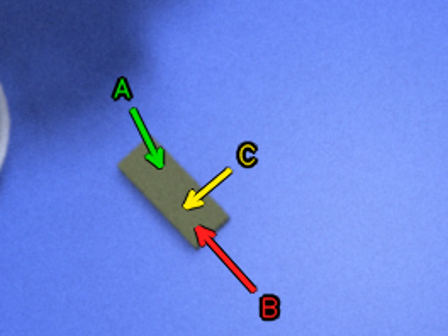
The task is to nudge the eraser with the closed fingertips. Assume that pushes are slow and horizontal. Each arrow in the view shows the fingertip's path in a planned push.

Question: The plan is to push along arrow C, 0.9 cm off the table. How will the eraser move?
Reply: It slides, and turns clockwise by about 30° (seen from above).
